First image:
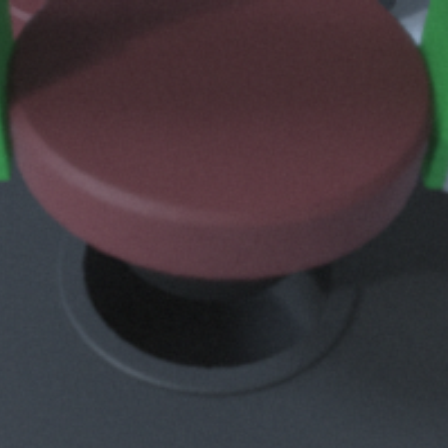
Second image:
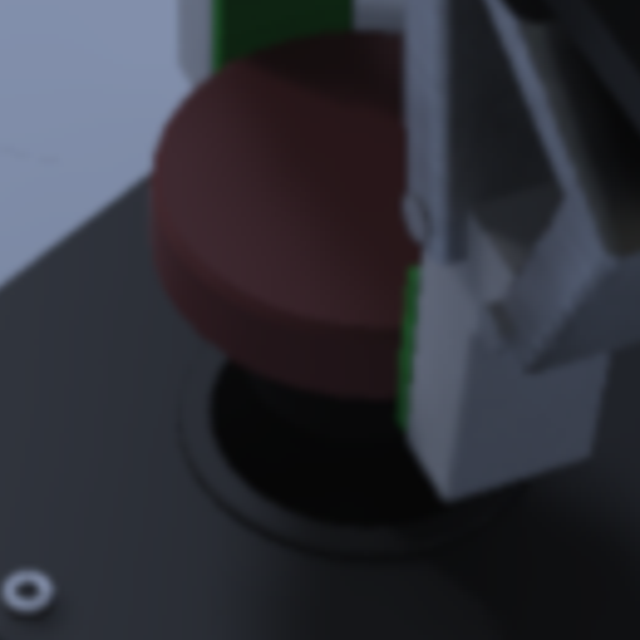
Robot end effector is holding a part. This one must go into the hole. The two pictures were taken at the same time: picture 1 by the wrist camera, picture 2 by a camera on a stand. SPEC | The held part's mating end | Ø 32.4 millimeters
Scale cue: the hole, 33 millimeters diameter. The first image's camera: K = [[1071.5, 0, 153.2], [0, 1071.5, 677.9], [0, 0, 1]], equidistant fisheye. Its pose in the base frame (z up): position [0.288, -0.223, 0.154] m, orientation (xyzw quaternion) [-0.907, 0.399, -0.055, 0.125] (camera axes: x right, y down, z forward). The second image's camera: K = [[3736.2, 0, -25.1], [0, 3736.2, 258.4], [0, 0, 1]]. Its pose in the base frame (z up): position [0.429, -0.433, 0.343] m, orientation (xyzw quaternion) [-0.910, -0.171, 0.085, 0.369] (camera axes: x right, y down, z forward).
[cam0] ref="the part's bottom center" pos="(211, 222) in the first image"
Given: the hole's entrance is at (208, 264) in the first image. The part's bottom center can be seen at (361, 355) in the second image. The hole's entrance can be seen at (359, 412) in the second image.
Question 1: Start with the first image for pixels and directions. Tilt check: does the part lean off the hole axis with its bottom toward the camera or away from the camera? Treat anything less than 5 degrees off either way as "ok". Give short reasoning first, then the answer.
If it were straight, the part would be seen about 40° from end-on
It's seen about 40° from end-on
Its top leans 40 - 40 = 0°
Answer: ok
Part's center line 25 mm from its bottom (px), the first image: (221, 76)
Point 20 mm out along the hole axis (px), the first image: (215, 163)
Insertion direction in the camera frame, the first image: [0.00, 0.27, 0.96]
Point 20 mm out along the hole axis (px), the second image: (368, 284)
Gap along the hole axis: 9.2 mm
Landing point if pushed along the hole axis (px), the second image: (357, 413)
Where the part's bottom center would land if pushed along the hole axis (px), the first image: (208, 266)
